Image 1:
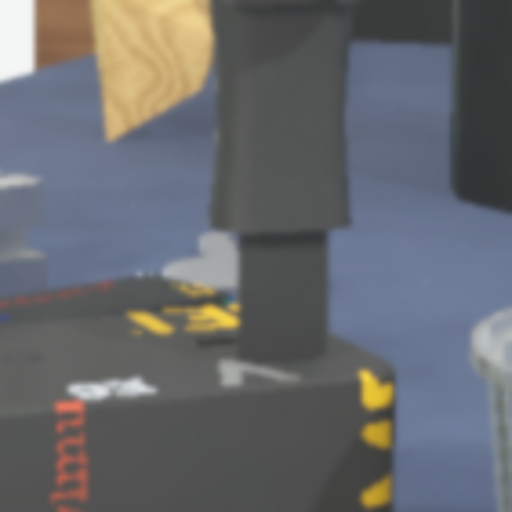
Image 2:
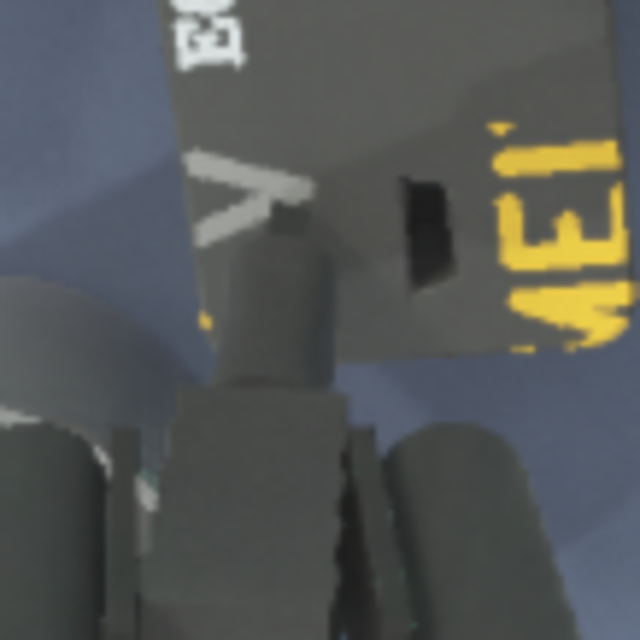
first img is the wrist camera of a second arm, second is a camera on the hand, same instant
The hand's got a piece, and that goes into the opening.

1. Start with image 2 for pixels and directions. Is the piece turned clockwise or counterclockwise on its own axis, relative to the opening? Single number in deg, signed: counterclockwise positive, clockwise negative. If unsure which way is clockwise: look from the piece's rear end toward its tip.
-8
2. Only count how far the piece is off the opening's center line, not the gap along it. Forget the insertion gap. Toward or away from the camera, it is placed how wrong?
Too far away from the camera
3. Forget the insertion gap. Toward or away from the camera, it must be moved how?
Toward the camera
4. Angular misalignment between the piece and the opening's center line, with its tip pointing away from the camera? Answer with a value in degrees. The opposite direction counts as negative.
0
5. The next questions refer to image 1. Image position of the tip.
(278, 355)
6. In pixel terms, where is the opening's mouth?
(236, 338)
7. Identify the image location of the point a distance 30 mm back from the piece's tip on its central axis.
(280, 71)
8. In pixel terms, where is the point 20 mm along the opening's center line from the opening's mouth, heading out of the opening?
(237, 157)
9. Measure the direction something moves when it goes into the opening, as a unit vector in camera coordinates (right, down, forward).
[0.00, 0.97, 0.23]
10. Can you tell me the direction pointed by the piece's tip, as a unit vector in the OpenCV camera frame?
[-0.01, 0.97, 0.23]
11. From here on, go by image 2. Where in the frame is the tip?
(290, 250)
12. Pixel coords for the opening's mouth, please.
(428, 236)
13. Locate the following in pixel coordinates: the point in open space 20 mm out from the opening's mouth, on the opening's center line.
(430, 343)
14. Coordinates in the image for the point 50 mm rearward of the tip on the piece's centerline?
(248, 574)
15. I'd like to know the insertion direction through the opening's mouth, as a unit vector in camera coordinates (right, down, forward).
[0.11, -0.33, 0.94]
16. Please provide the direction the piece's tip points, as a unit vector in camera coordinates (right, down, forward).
[0.12, -0.33, 0.94]
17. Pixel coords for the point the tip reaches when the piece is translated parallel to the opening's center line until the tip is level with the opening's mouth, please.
(291, 247)
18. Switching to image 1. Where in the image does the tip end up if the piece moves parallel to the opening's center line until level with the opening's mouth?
(278, 361)
